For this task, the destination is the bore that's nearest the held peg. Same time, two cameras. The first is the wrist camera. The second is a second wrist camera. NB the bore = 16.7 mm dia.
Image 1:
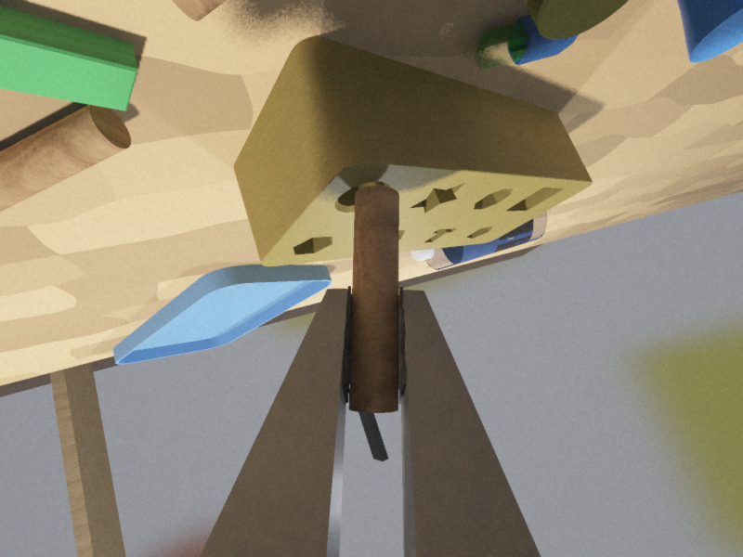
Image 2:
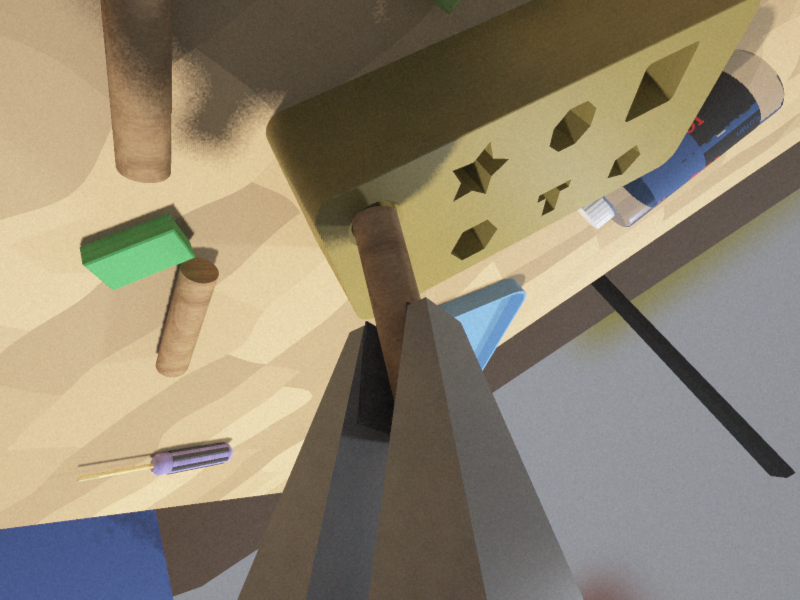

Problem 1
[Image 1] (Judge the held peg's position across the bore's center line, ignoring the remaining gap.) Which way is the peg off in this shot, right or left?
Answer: It's off to the right.
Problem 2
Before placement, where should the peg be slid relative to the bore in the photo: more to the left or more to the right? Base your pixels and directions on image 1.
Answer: It should be slid more to the left.
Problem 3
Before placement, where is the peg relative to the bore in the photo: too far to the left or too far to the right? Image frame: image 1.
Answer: It's too far to the right.
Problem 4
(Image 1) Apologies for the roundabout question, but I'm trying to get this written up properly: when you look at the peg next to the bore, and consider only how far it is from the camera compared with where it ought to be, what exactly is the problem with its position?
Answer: It's too close to the camera
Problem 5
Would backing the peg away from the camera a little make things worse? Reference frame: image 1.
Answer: No
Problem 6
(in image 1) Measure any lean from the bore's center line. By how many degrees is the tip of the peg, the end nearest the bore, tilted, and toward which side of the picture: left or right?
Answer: 20.0° to the right
